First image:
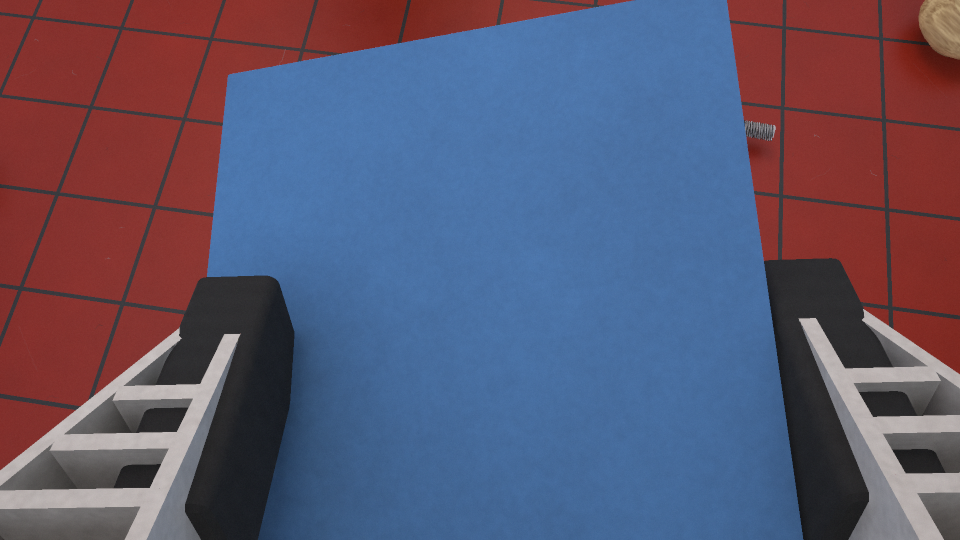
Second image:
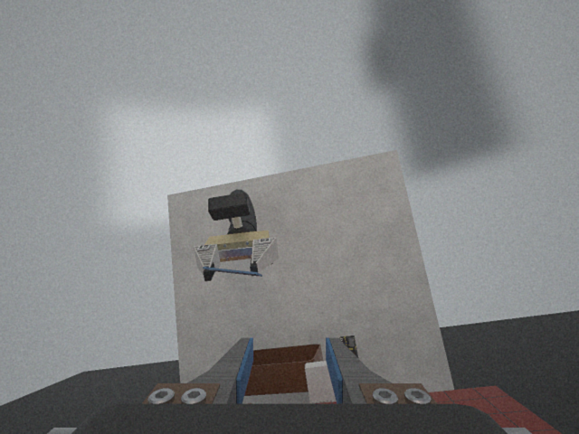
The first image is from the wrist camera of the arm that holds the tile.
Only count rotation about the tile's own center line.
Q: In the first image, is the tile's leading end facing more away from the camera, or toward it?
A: away
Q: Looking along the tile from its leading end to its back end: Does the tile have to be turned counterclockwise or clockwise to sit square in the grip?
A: counterclockwise
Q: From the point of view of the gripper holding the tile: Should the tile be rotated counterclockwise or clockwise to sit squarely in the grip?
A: clockwise
